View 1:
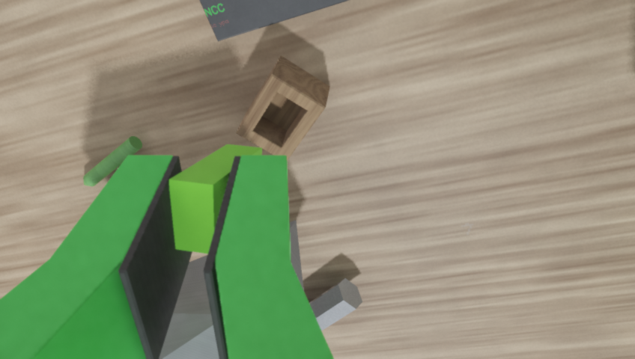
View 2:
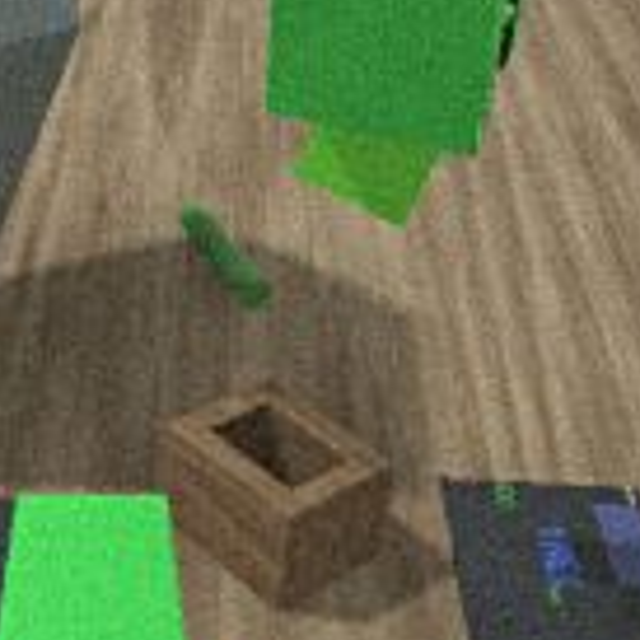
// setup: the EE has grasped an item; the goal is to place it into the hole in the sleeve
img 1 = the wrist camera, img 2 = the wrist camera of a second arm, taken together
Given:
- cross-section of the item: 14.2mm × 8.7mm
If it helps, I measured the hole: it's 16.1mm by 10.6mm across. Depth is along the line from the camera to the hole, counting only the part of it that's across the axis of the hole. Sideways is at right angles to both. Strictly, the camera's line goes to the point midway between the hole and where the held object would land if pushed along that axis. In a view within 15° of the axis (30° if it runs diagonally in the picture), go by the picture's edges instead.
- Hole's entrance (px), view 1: (279, 121)
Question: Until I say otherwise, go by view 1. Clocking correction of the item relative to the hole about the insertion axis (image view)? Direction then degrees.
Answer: CW 32 deg
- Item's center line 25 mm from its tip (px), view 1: (198, 213)
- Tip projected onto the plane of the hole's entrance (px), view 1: (272, 105)
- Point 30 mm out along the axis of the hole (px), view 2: (302, 241)
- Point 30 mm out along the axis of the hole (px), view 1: (259, 175)
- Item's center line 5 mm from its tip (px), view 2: (372, 154)
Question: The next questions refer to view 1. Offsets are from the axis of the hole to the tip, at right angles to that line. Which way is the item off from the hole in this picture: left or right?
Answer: left
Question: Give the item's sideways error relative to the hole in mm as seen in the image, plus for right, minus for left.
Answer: -3.5 mm
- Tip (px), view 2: (354, 189)
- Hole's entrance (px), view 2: (279, 443)
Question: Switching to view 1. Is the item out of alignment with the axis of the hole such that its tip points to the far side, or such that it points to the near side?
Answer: Far side
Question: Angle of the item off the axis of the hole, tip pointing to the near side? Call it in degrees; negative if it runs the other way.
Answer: -13
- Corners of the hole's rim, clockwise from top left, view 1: (277, 92), (307, 110), (281, 147), (252, 131)
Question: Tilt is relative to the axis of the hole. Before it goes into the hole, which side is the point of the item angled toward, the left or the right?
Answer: It's angled toward the right.
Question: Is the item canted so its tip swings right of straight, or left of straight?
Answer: Right
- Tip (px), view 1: (244, 174)
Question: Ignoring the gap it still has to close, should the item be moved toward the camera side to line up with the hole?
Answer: No
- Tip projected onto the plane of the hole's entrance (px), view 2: (321, 445)
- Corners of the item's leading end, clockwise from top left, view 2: (308, 152), (414, 205), (402, 229), (292, 173)
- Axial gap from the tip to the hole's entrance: 37.3 mm
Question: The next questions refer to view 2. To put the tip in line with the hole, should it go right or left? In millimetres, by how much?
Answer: Left, 5.4 mm
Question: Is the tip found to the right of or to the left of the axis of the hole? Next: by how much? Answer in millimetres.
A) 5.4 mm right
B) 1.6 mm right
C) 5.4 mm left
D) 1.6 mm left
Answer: A
